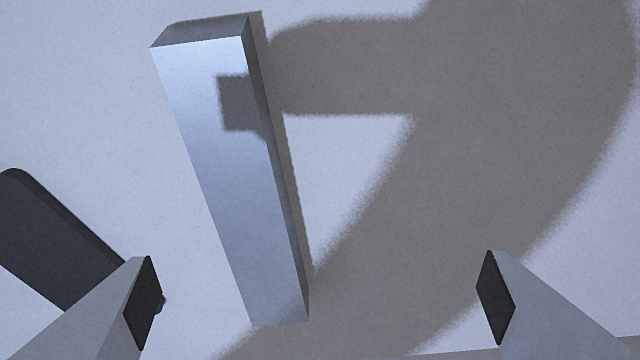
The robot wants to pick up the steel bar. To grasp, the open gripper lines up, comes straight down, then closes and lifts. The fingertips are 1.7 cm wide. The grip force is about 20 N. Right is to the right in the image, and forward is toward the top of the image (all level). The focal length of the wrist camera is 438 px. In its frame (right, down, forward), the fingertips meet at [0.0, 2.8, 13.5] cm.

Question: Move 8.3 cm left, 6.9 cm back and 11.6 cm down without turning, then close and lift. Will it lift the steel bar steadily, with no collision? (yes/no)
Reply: no

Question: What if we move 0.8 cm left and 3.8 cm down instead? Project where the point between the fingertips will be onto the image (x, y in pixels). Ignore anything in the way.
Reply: [298, 195]

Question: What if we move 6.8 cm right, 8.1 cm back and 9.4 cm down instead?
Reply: [432, 240]
